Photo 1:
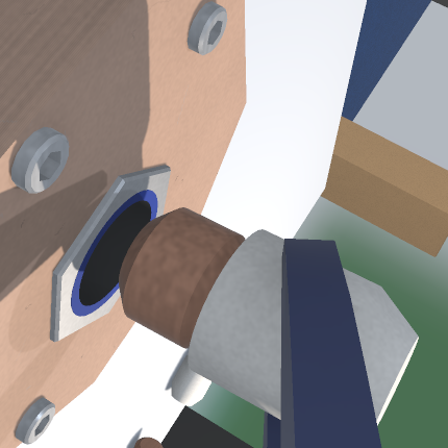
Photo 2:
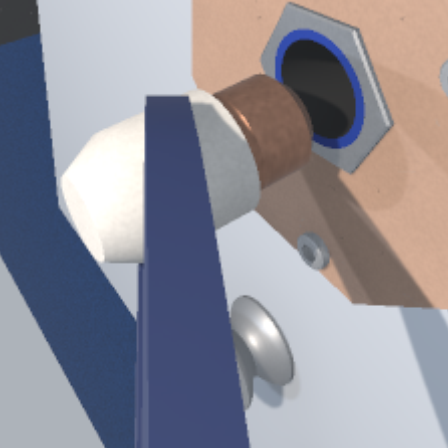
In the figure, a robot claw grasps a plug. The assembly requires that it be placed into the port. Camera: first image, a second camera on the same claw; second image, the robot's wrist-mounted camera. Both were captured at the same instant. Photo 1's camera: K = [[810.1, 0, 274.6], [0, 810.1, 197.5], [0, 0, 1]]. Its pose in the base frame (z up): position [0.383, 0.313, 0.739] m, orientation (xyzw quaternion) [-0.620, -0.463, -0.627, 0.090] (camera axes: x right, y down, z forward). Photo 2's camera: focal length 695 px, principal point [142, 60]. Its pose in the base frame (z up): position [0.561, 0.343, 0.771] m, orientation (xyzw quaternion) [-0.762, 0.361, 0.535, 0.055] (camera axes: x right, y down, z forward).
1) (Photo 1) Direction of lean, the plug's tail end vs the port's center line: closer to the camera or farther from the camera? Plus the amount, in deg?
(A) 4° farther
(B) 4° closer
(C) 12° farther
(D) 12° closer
B

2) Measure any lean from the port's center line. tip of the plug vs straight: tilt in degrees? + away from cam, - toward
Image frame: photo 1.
+4°

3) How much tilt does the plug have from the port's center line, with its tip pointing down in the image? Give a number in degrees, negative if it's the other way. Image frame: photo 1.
+3

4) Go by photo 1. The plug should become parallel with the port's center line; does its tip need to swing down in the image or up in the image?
Up

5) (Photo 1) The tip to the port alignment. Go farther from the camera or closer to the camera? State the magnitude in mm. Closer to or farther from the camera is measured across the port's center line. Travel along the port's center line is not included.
3.6 mm farther

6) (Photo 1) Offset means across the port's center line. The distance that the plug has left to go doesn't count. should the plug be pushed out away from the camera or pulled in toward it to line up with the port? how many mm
pushed out away from the camera, 3.6 mm
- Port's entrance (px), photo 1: [116, 253]
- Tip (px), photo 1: [144, 255]
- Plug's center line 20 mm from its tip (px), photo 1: [269, 320]
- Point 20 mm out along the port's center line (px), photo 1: [234, 322]
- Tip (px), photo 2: [288, 115]
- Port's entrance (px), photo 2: [316, 89]
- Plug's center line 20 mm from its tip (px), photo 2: [187, 166]
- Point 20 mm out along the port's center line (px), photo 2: [218, 131]
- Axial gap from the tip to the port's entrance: 4.9 mm
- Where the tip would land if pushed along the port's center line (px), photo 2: [310, 106]
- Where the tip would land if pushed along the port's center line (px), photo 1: [115, 238]

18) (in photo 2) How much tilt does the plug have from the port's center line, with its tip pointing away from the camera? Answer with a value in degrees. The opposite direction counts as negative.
-4

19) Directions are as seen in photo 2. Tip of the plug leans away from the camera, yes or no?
No
